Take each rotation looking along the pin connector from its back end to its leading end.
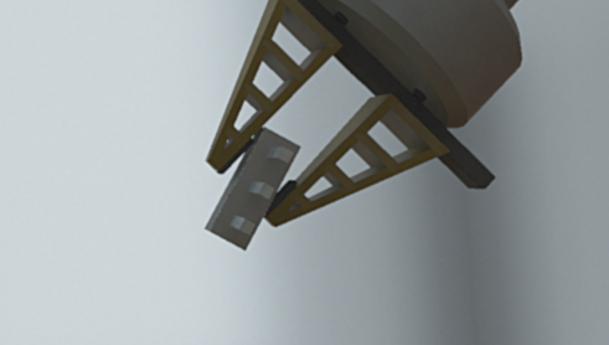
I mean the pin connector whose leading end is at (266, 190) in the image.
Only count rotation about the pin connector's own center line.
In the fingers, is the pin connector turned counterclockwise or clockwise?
clockwise
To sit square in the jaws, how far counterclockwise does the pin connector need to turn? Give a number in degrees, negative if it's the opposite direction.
16
